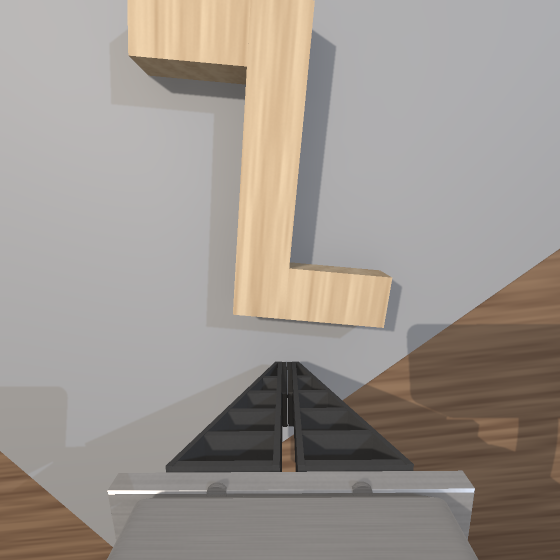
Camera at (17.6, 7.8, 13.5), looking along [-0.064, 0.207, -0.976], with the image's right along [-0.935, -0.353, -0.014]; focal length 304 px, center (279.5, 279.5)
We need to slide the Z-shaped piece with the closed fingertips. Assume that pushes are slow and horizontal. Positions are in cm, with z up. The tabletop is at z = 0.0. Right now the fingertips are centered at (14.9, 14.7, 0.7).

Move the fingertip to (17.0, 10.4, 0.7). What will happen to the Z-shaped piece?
It slides along with almost no turn.

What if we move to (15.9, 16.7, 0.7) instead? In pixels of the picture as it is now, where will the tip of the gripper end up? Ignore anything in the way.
(252, 403)

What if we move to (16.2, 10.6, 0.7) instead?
(292, 285)

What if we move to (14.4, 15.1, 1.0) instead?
(294, 390)

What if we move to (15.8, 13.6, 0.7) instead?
(276, 348)

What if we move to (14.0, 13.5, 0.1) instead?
(312, 353)
